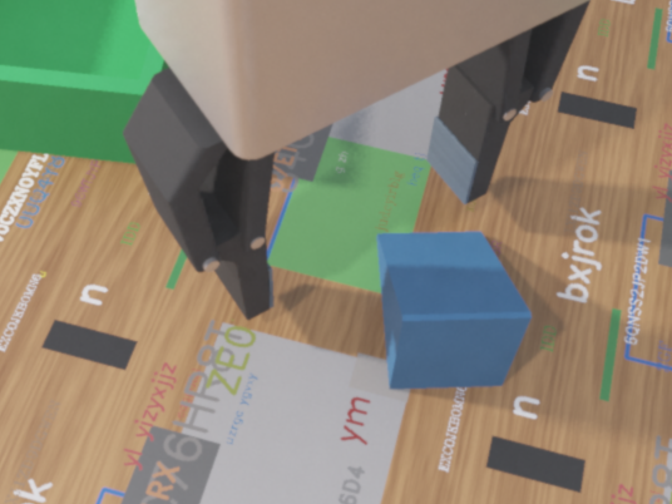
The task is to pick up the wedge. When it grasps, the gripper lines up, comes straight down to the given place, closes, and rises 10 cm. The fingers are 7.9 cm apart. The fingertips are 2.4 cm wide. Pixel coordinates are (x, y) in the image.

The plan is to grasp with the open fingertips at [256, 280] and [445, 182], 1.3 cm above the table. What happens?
A finger catches its edge, and pushes it aside.
